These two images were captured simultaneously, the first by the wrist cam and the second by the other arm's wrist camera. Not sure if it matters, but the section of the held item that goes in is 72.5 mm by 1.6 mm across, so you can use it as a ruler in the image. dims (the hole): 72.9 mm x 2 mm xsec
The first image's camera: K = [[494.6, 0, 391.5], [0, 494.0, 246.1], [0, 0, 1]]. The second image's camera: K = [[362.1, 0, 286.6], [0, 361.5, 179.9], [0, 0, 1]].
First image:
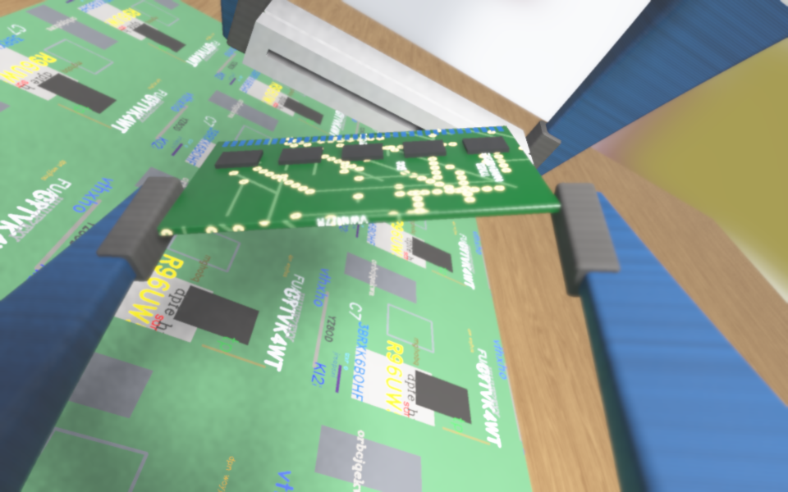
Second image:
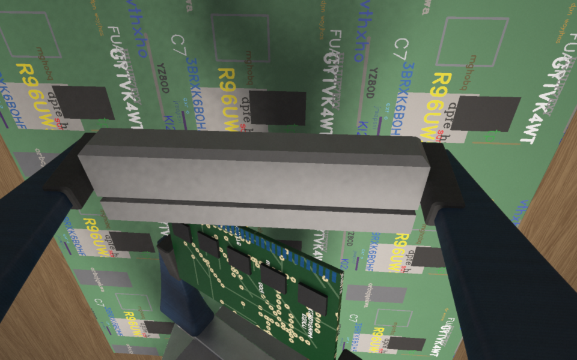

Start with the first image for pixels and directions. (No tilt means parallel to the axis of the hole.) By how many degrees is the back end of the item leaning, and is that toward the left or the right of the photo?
4°, toward the right.
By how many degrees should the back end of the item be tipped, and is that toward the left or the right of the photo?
4°, toward the left.
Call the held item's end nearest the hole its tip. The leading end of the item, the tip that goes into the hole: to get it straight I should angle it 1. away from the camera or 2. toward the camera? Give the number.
2
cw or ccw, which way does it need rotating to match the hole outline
cw
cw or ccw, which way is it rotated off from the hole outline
ccw
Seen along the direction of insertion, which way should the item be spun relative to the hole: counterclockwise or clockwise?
It should be spun clockwise.
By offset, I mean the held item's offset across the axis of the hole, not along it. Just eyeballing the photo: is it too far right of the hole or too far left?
It's too far left.
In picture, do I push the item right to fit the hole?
Yes
